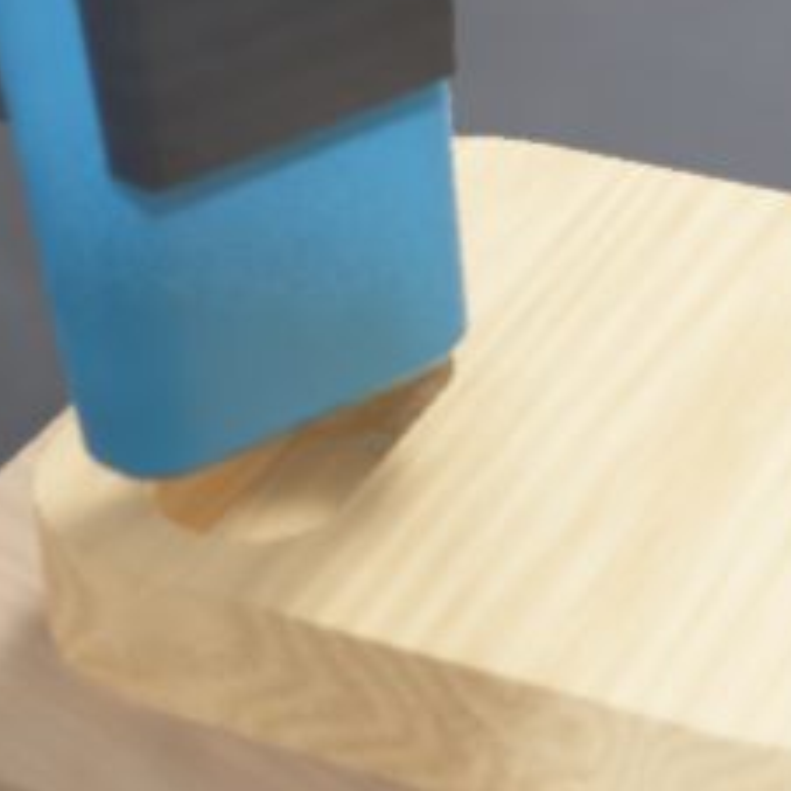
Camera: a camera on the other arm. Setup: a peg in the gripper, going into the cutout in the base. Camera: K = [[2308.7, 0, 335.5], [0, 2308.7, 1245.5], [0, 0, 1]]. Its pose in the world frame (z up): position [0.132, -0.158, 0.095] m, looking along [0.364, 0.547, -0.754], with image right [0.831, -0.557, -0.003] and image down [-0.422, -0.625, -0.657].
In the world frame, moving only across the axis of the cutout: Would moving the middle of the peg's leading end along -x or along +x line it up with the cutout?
+x
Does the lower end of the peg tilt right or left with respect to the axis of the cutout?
Right
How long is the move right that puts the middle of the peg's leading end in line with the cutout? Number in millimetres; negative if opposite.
1.7
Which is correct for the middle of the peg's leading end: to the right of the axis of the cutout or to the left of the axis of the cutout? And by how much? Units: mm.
1.7 mm left
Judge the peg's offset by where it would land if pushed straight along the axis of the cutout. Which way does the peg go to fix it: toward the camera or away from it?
Away from the camera, 3.9 mm.
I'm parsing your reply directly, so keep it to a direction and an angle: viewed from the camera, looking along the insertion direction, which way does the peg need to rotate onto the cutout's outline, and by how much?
counterclockwise 29°
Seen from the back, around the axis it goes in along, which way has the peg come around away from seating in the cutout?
Clockwise
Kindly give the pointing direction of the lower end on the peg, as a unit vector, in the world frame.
[0.07, -0.12, -0.99]
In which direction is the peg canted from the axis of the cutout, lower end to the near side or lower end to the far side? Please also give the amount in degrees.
4° to the near side
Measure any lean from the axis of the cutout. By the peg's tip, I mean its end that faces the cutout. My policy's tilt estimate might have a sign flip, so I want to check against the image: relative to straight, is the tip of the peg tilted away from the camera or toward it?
The tip is tilted toward the camera.
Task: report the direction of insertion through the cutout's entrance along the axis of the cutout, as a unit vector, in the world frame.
[0.00, 0.00, -1.00]
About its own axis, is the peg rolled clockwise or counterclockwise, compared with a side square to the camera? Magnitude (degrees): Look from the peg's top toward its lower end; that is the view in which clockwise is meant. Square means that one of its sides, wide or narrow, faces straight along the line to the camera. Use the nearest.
30° counterclockwise
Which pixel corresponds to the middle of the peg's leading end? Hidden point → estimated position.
[281, 398]
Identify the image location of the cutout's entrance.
[306, 423]
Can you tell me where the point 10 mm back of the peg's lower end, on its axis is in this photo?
[257, 245]
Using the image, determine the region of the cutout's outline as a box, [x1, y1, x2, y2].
[148, 320, 455, 539]
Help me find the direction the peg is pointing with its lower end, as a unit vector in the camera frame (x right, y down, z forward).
[0.13, 0.69, 0.71]
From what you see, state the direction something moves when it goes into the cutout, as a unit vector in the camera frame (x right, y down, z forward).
[0.00, 0.66, 0.75]
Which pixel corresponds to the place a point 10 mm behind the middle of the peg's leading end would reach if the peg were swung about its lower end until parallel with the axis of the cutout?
[278, 248]
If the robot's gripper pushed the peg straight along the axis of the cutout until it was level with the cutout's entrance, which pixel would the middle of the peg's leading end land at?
[282, 454]
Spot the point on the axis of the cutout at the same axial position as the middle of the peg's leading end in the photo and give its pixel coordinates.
[306, 368]
